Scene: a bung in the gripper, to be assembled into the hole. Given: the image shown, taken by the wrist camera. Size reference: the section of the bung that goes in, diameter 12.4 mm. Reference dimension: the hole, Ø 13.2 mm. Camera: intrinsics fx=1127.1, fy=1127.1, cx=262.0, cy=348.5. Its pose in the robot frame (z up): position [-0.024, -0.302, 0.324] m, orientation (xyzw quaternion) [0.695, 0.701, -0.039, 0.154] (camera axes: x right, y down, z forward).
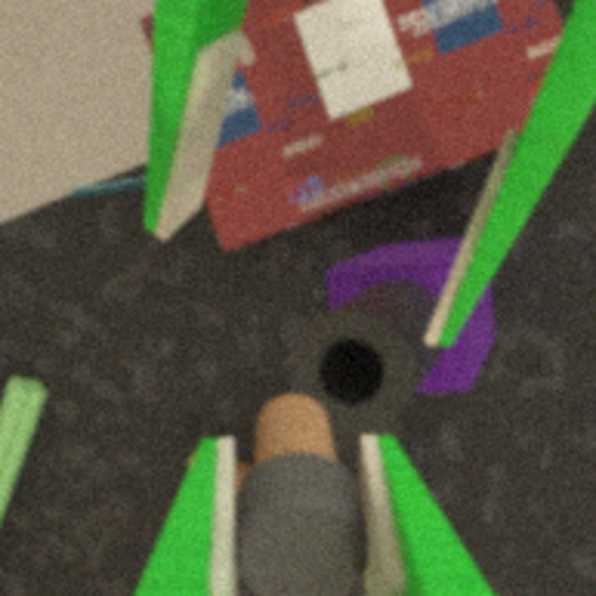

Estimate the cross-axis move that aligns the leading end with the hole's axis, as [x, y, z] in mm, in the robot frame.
[0.0, 0.0, 0.0]
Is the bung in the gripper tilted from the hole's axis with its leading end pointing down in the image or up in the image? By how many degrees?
up, 15 deg
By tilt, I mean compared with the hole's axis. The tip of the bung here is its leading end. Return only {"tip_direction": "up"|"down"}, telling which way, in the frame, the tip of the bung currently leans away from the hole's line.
{"tip_direction": "up"}
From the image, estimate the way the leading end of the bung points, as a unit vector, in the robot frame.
[-0.26, -0.26, -0.93]
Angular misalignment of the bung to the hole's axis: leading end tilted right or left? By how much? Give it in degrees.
left, 16 deg
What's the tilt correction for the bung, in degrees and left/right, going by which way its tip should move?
16° right
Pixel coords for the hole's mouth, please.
(350, 372)
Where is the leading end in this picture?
(292, 425)
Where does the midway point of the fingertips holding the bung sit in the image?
(297, 490)
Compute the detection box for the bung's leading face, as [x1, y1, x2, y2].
[257, 394, 327, 456]
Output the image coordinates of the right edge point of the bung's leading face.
(327, 423)
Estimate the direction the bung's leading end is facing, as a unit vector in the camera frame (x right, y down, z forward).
[-0.01, -0.42, 0.91]
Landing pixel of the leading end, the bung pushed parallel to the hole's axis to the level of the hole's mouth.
(350, 372)
